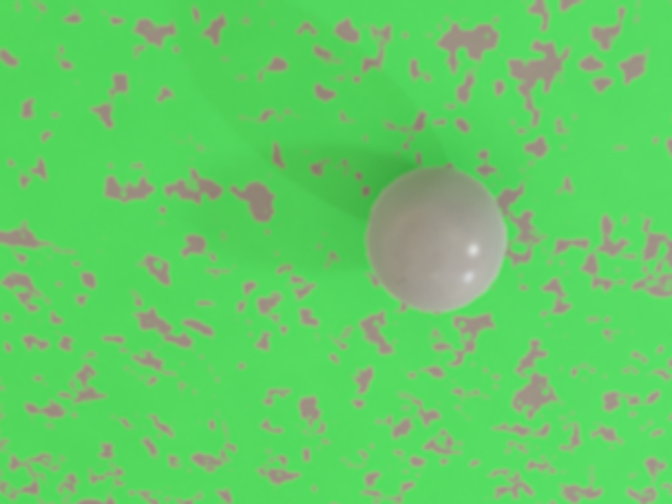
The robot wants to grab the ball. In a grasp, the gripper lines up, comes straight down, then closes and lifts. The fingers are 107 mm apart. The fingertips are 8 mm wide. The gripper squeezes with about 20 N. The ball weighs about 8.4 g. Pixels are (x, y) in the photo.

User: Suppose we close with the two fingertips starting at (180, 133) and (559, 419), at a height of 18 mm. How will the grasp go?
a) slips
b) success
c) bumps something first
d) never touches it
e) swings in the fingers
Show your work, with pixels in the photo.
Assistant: Way in: clear.
The fingers overlap it by 7 mm from their tips.
They meet a corner or a slope.
That's too steep for friction to hold.
Answer: a
